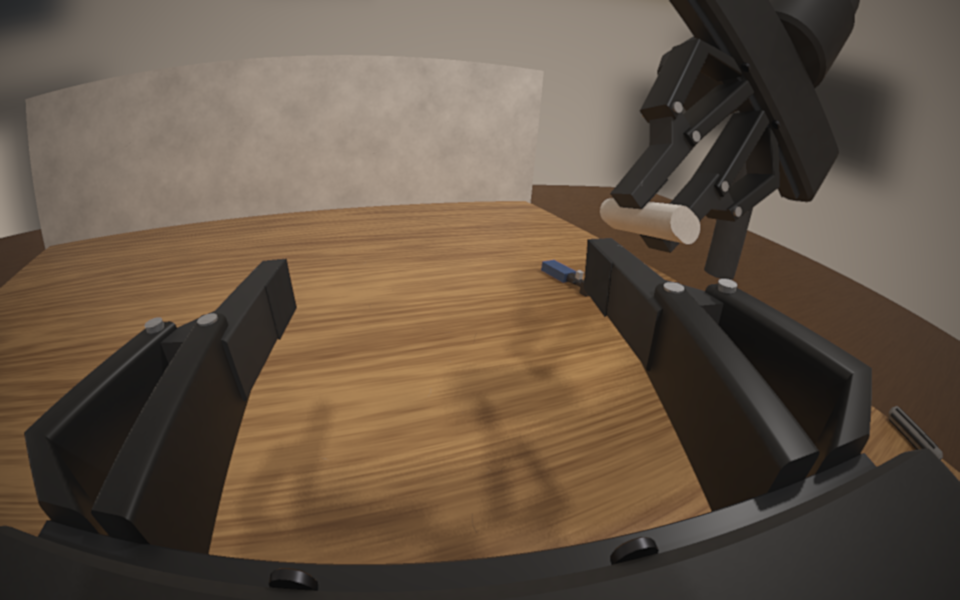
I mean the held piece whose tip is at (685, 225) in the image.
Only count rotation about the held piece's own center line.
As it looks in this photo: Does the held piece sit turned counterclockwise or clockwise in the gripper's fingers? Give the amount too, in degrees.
counterclockwise, 13 deg

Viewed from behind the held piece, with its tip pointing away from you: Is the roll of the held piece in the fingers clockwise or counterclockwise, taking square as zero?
clockwise

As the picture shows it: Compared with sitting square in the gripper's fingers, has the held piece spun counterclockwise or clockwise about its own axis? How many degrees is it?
counterclockwise, 13 deg

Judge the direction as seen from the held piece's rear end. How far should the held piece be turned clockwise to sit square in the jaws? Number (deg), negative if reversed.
-13
